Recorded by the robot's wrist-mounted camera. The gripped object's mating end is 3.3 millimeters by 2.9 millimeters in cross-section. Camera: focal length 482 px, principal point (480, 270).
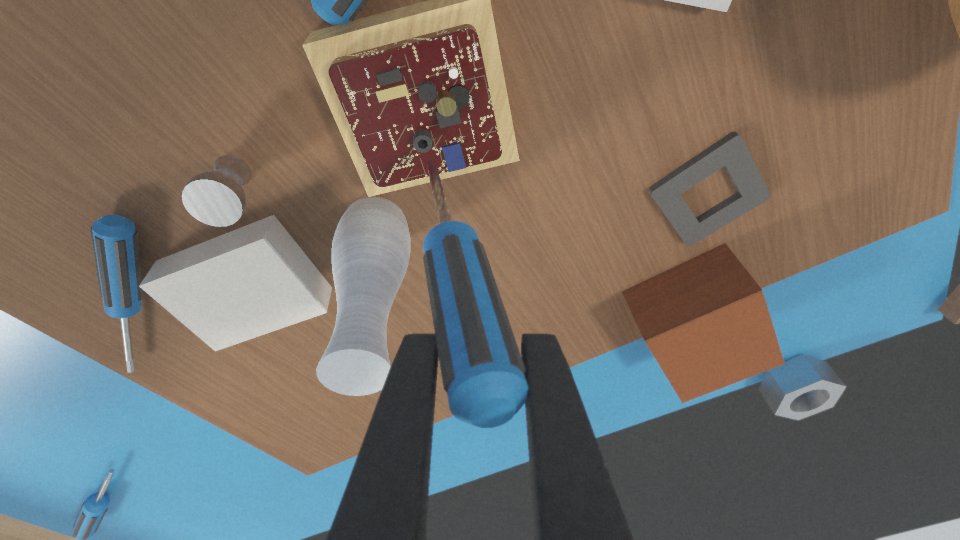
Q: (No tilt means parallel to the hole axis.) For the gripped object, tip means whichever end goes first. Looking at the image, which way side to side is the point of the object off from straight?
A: Left
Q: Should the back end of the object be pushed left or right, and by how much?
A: Left, 5°
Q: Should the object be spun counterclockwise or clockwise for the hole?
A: Counterclockwise
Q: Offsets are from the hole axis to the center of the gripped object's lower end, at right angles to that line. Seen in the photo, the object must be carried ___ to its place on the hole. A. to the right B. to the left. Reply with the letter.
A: B
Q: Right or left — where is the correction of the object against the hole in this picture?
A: Left
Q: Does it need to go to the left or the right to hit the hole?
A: left
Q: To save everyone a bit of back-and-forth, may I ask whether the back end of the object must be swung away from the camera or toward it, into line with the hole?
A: Away
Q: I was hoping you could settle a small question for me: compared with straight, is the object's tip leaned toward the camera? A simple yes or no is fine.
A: No
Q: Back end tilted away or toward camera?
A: toward
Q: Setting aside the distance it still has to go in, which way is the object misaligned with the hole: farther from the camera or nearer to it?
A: Farther
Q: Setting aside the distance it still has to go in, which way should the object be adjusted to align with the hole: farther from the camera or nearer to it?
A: Nearer
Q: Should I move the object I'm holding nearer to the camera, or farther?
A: I should move it nearer.
